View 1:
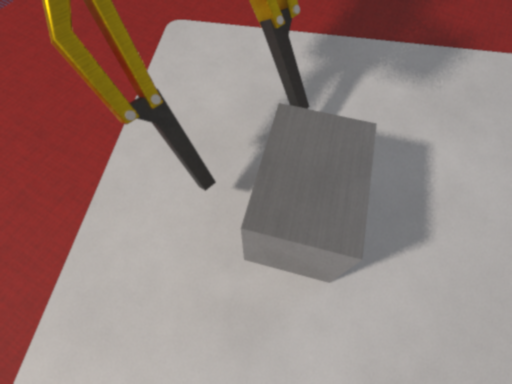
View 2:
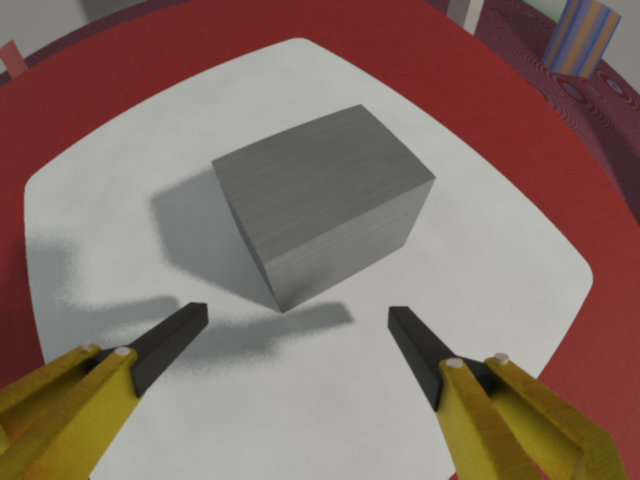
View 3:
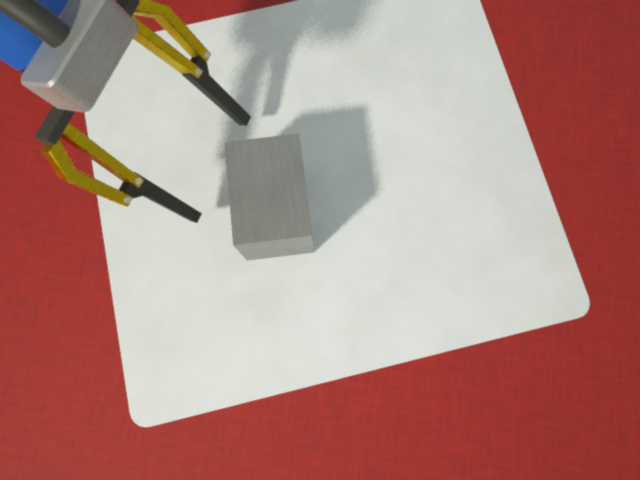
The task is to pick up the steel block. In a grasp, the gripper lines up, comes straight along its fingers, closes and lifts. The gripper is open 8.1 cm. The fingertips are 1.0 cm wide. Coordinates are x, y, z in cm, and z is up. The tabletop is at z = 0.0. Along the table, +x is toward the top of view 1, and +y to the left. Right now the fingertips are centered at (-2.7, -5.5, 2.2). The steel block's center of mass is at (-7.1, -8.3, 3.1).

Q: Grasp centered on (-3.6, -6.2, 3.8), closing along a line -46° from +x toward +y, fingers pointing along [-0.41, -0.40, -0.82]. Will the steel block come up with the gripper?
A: No
